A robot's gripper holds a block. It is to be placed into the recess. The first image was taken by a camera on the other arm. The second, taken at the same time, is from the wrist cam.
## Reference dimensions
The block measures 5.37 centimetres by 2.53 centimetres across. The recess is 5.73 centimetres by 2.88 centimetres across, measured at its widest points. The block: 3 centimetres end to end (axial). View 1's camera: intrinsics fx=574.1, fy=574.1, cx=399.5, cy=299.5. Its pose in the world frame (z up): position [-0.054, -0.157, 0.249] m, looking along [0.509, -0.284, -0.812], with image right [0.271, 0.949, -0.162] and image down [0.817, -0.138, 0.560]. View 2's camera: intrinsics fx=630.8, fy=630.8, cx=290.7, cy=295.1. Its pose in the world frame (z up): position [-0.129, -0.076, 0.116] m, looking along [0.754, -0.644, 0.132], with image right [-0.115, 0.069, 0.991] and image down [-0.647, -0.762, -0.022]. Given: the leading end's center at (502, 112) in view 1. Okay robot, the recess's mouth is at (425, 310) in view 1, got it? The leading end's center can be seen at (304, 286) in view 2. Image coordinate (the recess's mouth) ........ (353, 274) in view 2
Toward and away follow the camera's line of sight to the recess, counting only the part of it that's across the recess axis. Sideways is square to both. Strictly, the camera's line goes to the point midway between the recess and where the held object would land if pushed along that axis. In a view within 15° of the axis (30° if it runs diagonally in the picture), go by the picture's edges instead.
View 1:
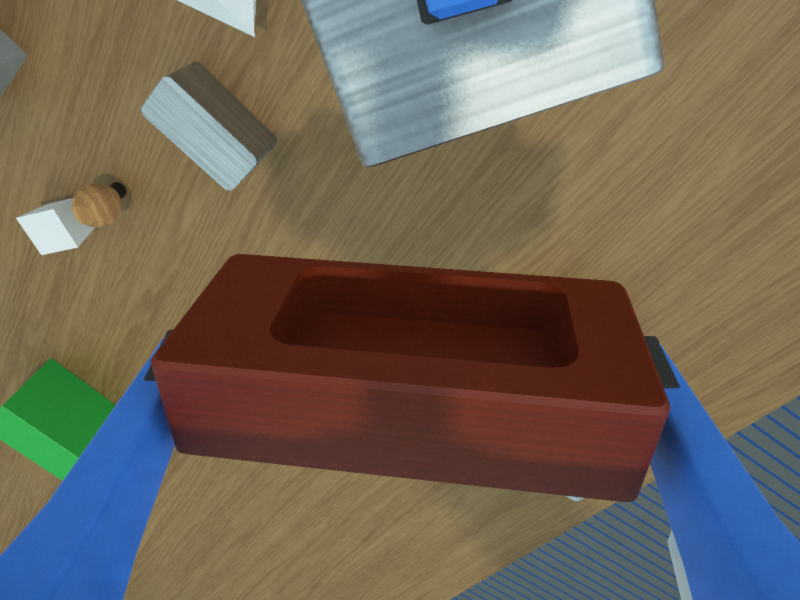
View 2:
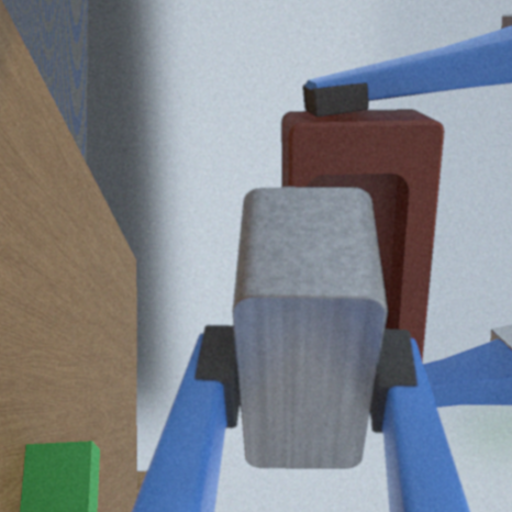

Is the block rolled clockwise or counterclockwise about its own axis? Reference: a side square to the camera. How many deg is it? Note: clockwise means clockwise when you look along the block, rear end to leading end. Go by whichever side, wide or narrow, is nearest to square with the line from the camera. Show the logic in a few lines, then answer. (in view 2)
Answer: Across its leading end, its midline runs from (247, 286) to (361, 287)
Square to the camera, that would run from (247, 287) to (361, 286)
So it's rolled about 2° clockwise
Answer: clockwise, 2°
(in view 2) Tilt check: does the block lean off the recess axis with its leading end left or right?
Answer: right
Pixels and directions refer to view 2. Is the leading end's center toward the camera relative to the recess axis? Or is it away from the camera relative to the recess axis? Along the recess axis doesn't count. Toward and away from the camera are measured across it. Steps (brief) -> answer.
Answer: View 2: leading end at (304, 286), recess at (353, 274)
View 1: leading end at (502, 112), recess at (425, 310)
Let g be the gap along the axis, d the offset away from view 2's camera, and s the offset to the right in view 2
s ≈ -12.3 mm
In view 2 it looks -2.6 mm out along the axis: 0.42 g + 0.9 d + 0.07 s = -2.6
In view 1 it looks 38.2 mm out along the axis: 0.83 g - 0.18 d - 0.53 s = 38.2
Solving: g = 34.3 mm, d = -17.9 mm
Answer: toward
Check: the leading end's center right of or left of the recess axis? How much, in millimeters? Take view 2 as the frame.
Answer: left, 12.3 mm
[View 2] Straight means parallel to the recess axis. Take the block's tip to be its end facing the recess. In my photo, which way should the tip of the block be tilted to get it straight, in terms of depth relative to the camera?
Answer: Away from the camera
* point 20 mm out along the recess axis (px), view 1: (428, 218)
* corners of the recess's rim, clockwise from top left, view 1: (303, 264), (564, 283), (582, 370), (261, 342)
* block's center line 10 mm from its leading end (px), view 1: (487, 58)
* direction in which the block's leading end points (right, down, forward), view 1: [0.33, 0.86, 0.39]
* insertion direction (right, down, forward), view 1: [-0.01, 0.84, 0.55]
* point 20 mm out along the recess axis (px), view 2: (368, 304)
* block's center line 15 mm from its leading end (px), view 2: (305, 337)
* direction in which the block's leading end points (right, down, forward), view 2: [0.01, -0.71, 0.71]
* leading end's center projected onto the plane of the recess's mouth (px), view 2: (288, 237)
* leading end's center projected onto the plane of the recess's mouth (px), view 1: (485, 269)
